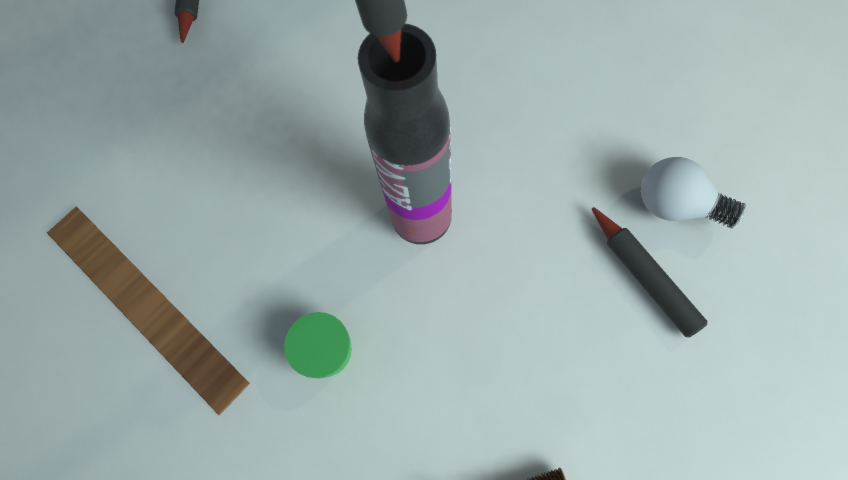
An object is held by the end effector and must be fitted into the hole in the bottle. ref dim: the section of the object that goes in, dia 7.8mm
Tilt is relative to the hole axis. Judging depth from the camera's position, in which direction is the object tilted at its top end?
Away from the camera's position
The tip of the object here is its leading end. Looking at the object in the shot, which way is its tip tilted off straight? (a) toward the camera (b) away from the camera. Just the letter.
a
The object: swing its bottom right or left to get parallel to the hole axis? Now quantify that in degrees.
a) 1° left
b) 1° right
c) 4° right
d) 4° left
d
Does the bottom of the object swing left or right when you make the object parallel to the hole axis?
Left
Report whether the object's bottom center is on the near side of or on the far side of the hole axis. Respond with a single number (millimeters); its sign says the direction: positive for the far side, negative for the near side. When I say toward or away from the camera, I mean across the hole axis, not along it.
-1
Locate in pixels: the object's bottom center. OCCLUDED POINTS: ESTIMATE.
[396, 59]
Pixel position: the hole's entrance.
[396, 56]
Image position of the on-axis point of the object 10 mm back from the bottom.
[389, 34]
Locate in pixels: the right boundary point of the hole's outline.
[425, 51]
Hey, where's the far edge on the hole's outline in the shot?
[393, 31]
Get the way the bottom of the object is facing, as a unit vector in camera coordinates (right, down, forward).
[0.13, 0.34, 0.93]
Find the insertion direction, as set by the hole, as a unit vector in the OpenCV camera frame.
[0.05, 0.31, 0.95]
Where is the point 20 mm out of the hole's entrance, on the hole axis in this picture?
[388, 4]
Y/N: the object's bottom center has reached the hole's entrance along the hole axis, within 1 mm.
Yes
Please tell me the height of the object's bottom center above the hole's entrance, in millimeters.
0 mm
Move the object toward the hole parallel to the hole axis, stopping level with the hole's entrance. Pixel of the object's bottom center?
[396, 59]
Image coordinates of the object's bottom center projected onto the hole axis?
[396, 55]
